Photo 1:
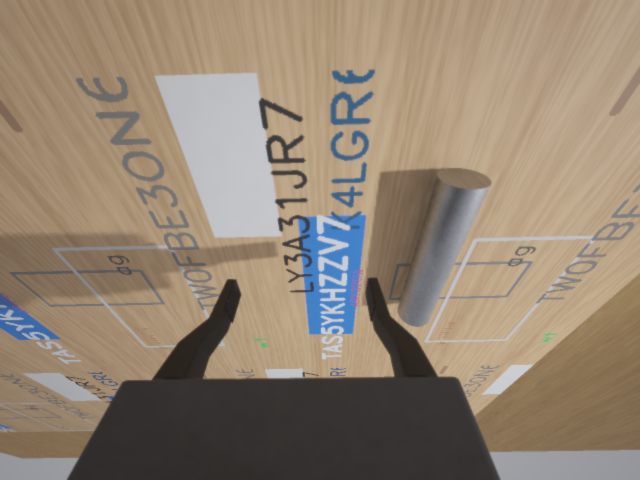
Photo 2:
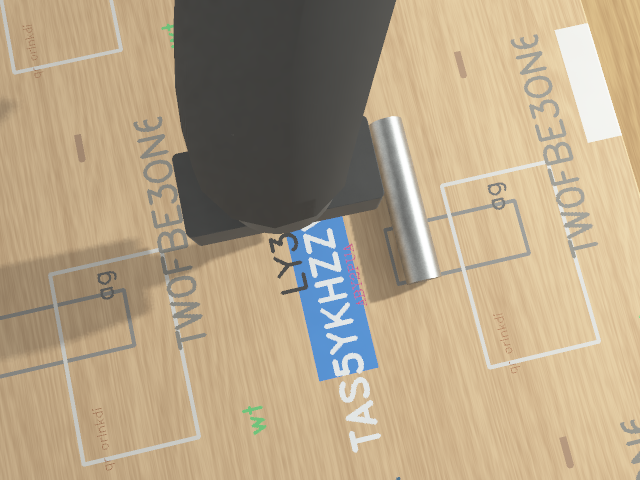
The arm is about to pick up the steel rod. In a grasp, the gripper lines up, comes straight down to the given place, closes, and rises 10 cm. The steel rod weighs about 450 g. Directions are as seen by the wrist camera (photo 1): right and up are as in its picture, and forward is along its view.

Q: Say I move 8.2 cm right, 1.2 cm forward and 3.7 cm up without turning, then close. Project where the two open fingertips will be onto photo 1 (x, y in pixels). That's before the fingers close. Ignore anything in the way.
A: [381, 222] and [498, 221]

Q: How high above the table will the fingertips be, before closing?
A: 0.7 cm

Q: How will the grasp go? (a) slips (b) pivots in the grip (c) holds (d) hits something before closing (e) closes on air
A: c

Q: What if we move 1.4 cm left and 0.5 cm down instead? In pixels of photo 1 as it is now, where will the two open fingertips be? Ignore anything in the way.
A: [213, 295] and [340, 293]

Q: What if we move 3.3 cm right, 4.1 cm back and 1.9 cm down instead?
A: [288, 355] and [469, 353]

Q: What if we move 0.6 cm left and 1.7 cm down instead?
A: [228, 318] and [356, 316]

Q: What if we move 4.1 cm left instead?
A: [165, 287] and [292, 285]

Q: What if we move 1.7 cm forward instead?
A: [248, 282] and [361, 280]
